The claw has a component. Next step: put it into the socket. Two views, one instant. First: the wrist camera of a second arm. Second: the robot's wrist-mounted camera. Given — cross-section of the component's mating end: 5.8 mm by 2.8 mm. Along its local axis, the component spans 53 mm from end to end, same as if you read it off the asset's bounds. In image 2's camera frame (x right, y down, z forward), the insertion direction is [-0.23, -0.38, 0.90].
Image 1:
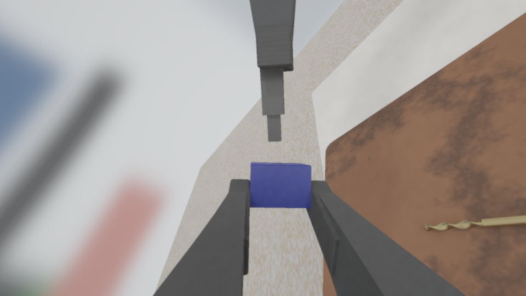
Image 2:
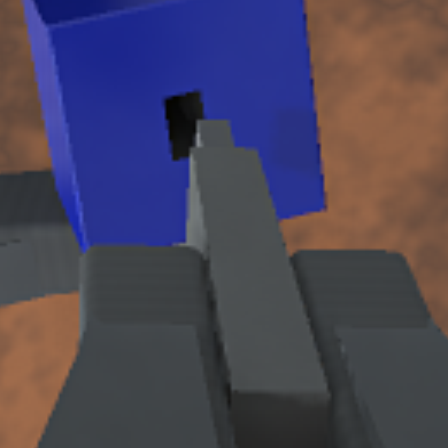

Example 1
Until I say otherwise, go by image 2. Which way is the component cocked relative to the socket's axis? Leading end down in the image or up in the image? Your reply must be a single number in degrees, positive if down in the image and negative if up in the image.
3
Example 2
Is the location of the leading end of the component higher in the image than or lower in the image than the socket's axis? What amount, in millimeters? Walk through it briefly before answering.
Leading end at (210, 149), socket at (186, 125)
Gap along the axis ≈ 9.9 mm
Pushed straight in, it lands at (183, 107)
Its miss has a component of 18.8 px up in the image
Scale that way ≈ 9.89 px/mm
Offset = 18.8 / 9.89 = 1.9 mm
Answer: 1.9 mm higher
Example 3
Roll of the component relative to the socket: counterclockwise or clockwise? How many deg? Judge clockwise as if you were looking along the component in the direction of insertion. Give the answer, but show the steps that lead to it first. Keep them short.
Across its leading end, its midline runs from (194, 149) to (226, 150)
Matched to the socket, that would run from (194, 152) to (226, 147)
So it's rolled about 11° clockwise
Answer: 11° clockwise
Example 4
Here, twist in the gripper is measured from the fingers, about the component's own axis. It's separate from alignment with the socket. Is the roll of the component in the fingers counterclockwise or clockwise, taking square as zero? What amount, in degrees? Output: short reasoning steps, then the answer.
Across its leading end, its midline runs from (194, 149) to (226, 150)
Square in the fingers, that would run from (194, 149) to (226, 150)
So it's rolled about 0°
Answer: 0°
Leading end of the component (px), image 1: (274, 141)
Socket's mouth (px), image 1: (278, 163)
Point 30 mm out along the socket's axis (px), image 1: (280, 96)
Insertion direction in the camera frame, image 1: [-0.02, 1.00, -0.02]
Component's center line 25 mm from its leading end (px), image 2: (234, 269)
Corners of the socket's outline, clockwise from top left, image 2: (163, 98), (200, 89), (209, 153), (172, 161)
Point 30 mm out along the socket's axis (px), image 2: (279, 274)
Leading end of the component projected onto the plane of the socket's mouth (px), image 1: (274, 163)
